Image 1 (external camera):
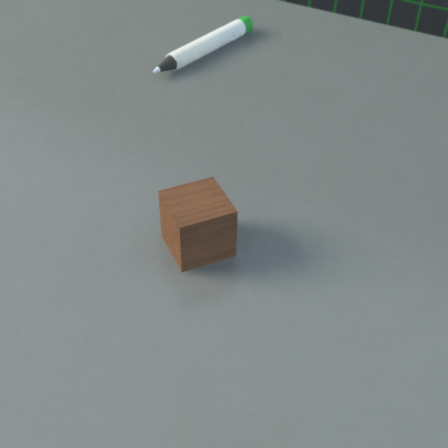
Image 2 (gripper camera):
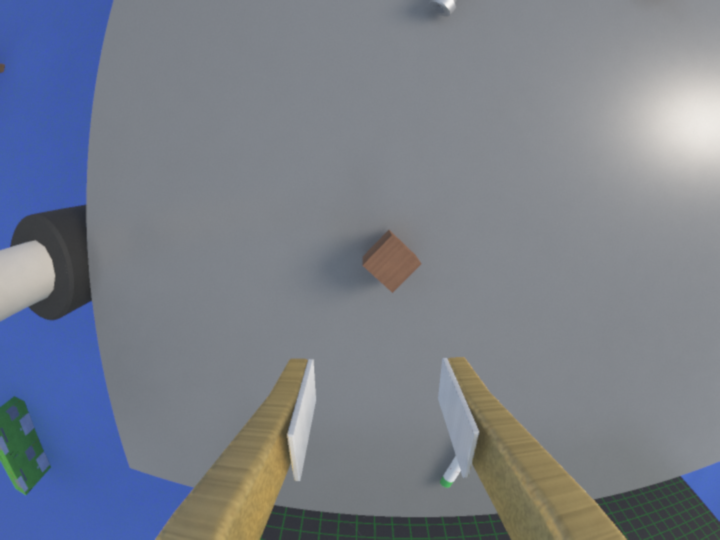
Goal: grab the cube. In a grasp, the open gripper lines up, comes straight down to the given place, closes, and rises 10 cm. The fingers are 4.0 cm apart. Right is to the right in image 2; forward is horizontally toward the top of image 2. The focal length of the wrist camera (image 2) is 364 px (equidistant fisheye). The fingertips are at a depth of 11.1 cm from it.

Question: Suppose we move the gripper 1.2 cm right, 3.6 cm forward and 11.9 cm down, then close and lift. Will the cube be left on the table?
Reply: Yes

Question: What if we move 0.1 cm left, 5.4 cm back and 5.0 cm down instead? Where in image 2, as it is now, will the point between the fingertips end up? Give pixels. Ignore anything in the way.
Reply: [369, 418]

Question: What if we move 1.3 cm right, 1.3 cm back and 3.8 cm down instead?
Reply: [403, 359]

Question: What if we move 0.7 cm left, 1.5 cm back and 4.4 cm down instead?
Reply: [358, 356]

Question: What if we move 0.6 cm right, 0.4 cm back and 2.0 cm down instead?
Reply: [392, 361]

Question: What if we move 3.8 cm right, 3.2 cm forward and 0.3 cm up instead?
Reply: [507, 284]

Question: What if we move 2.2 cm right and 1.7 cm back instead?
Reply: [441, 420]

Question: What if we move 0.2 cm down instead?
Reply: [377, 377]

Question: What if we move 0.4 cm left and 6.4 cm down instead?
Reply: [364, 309]
